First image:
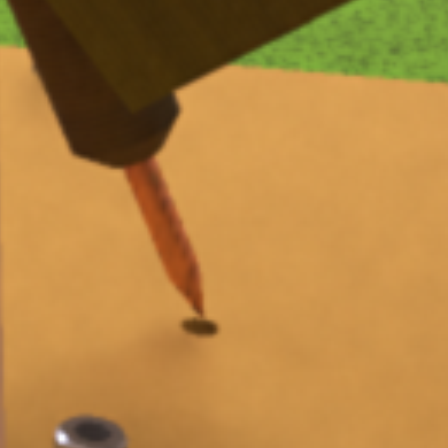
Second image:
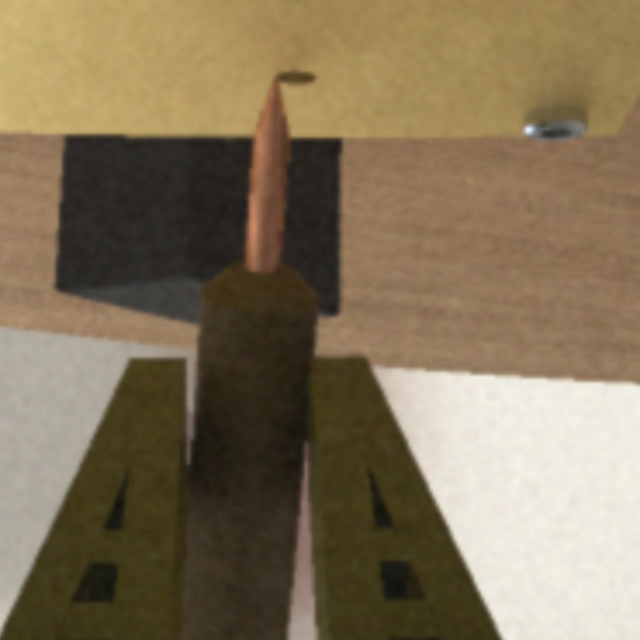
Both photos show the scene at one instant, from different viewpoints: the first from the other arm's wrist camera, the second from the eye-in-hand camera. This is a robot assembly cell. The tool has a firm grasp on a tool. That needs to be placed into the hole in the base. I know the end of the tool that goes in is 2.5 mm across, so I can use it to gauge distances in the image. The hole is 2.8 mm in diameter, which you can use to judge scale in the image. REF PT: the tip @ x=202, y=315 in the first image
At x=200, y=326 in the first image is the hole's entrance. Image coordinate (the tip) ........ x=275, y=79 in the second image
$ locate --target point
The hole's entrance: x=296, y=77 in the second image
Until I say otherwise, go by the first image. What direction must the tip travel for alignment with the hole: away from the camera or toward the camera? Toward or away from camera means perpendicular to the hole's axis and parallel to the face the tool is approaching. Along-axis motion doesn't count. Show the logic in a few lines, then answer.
The first image: tip at x=202, y=315, hole at x=200, y=326
The second image: tip at x=275, y=79, hole at x=296, y=77
Let g be the gap along the axis, d the offset away from the first image's camera, and s the offset to the right in the first image
s ≈ 0.0 mm
In the first image it looks 0.8 mm out along the axis: 0.89 g + 0.45 d = 0.8
In the second image it looks -1.4 mm across the axis (right is positive): -0.99 d + 0.13 s = -1.4
Solving: g = 0.2 mm, d = 1.4 mm
=> Toward
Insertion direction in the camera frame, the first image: [-0.05, 0.91, 0.42]
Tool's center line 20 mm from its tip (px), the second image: x=255, y=355
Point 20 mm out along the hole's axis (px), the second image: x=290, y=368
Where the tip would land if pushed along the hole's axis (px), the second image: x=276, y=76
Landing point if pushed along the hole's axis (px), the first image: x=201, y=318
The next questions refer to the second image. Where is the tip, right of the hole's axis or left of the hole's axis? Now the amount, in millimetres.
1.4 mm left
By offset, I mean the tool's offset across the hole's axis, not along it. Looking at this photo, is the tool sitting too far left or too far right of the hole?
It's sitting too far left.
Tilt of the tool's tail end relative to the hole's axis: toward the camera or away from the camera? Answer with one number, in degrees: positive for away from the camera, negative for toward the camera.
+28
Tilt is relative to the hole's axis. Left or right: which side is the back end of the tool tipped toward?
Left
